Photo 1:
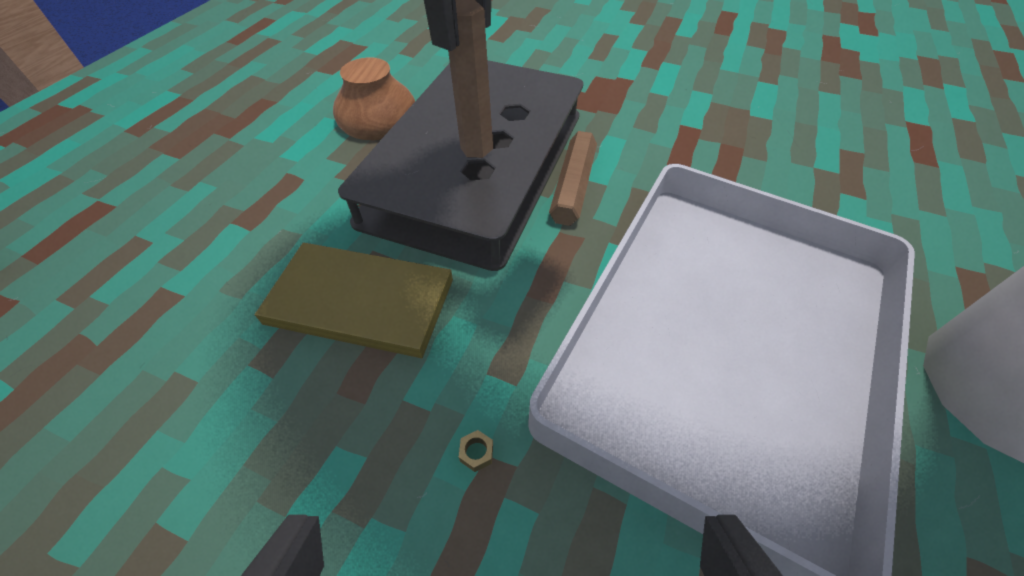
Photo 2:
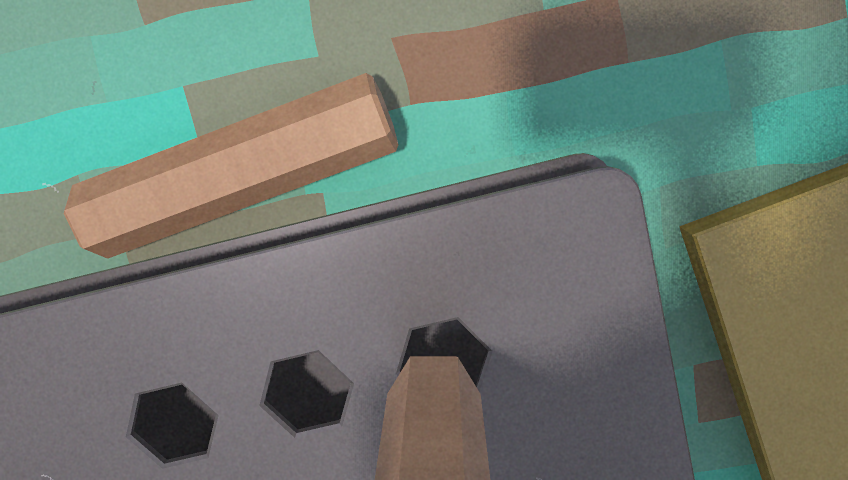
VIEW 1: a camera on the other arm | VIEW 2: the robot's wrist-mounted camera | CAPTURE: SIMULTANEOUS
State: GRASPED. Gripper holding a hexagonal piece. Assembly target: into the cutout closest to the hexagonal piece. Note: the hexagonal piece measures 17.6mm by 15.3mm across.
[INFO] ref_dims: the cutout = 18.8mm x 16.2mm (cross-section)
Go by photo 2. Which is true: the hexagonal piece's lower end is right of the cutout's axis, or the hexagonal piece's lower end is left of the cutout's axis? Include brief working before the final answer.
Tip at (433, 391), cutout at (444, 362)
Gap along the axis ≈ 10.7 mm
Pushed straight in, it lands at (433, 369)
Its miss has a component of 10.6 px left
Scale that way ≈ 4.9 px/mm
Offset = 10.6 / 4.9 = 2.2 mm
So: Left
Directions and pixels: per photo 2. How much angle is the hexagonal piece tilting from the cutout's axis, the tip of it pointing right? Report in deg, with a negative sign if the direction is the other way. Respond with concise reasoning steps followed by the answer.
Tip at (433, 391)
20 mm back along its center line: (433, 447)
If it were straight, that would be at (434, 442)
The difference has a component of 1.8 px left
At about 6.1 px/mm, that's 1.8 / 6.1 = 0.3 mm
Its rear end leans asin(0.3 / 20) = 1° that way, so its tip points right
So: +1
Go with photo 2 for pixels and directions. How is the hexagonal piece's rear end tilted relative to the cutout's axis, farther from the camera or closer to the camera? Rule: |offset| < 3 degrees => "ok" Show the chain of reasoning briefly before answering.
Tip at (433, 391)
20 mm back along its center line: (433, 447)
If it were straight, that would be at (434, 442)
The difference has a component of 4.3 px farther from the camera
At about 5.56 px/mm, that's 4.3 / 5.56 = 0.8 mm
Its rear end leans asin(0.8 / 20) = 2° that way, so its tip points closer to the camera
So: ok
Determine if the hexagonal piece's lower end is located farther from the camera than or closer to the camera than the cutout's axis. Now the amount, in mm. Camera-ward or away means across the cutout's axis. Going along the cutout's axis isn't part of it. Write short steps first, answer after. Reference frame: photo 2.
Photo 2: tip at (433, 391), cutout at (444, 362)
Photo 1: tip at (477, 150), cutout at (477, 169)
Let g be the gap along the axis, d the offset away from photo 2's camera, and s the offset to the right in photo 2
s ≈ -2.2 mm
In photo 2 it looks 5.3 mm out along the axis: 0.38 g + 0.92 d + 0.02 s = 5.3
In photo 1 it looks 9.9 mm out along the axis: 0.78 g + 0.39 d - 0.5 s = 9.9
Solving: g = 10.6 mm, d = 1.4 mm
So: Farther, 1.4 mm
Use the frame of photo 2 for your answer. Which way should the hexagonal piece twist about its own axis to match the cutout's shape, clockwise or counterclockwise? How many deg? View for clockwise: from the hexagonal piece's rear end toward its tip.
Counterclockwise, 14 degrees
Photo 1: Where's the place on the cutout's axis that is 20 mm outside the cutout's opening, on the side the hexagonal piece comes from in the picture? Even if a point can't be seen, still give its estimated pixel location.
(475, 138)
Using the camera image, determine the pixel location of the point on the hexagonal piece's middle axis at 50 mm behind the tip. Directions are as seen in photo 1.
(467, 55)
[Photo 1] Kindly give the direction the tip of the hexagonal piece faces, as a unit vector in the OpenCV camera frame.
[0.02, 0.62, 0.78]
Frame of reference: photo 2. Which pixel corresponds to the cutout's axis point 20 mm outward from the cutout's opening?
(446, 405)
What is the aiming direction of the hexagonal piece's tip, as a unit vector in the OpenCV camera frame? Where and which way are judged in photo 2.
[0.01, -0.26, 0.96]
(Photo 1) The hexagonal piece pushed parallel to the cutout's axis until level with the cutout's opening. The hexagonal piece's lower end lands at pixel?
(478, 166)
